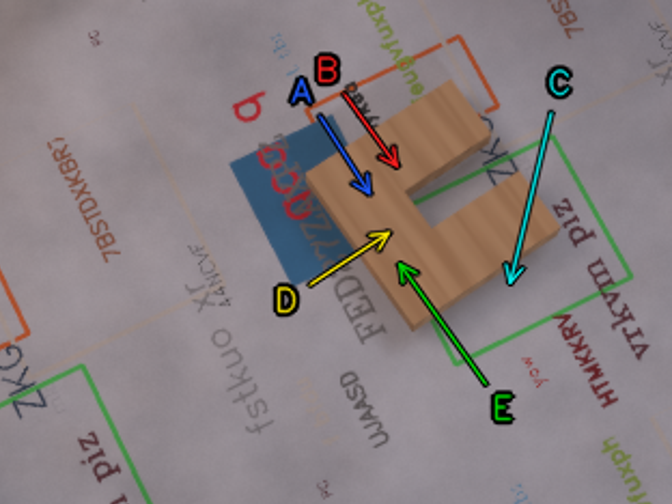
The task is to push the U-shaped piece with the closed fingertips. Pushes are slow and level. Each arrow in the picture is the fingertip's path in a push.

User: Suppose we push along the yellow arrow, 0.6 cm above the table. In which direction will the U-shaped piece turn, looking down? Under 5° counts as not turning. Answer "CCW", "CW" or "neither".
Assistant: neither
